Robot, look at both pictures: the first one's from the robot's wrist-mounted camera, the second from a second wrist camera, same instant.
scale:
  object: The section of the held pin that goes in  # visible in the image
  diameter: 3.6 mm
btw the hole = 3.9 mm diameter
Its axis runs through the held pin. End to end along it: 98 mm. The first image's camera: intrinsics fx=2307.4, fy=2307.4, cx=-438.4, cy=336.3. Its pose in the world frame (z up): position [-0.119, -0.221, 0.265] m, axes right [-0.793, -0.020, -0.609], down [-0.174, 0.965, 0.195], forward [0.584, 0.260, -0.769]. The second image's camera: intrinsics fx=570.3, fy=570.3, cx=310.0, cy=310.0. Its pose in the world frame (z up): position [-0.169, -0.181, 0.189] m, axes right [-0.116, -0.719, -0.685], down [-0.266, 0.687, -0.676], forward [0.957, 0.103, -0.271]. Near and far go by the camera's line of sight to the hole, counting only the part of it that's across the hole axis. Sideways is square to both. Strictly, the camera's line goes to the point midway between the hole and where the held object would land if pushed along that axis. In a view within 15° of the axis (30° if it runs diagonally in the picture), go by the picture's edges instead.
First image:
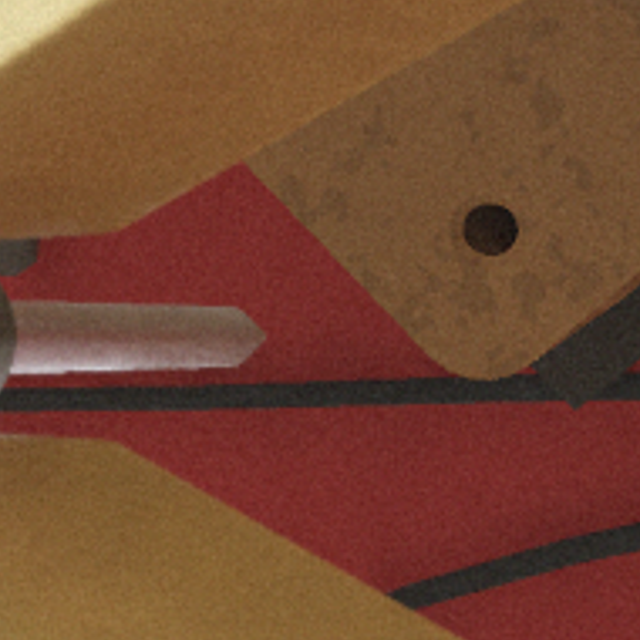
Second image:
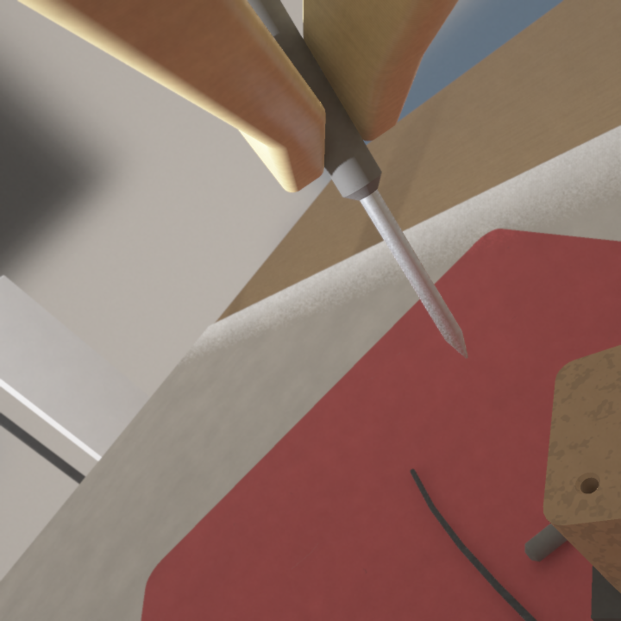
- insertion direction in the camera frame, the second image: [0.69, 0.68, 0.27]
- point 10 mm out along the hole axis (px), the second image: x=560, y=454
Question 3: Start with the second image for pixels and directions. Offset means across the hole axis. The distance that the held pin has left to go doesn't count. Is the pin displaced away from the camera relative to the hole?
Yes
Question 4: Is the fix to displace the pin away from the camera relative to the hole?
No
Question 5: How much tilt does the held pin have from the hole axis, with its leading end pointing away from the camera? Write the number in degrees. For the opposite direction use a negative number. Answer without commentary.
-3
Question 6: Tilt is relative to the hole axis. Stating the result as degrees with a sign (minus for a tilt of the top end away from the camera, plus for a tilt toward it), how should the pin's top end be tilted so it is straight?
+3°
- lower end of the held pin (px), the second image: x=467, y=357
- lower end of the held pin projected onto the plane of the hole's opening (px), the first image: x=463, y=232
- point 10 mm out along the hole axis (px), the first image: x=443, y=254
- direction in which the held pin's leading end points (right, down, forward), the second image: [0.54, 0.81, 0.24]
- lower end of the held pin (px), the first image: x=262, y=336
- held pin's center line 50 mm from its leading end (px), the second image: x=327, y=126
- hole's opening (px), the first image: x=487, y=231
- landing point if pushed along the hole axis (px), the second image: x=581, y=480
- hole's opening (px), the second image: x=587, y=483
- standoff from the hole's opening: 39.4 mm
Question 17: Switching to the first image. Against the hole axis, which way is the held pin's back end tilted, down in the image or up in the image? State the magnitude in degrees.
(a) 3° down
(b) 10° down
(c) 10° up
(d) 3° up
c
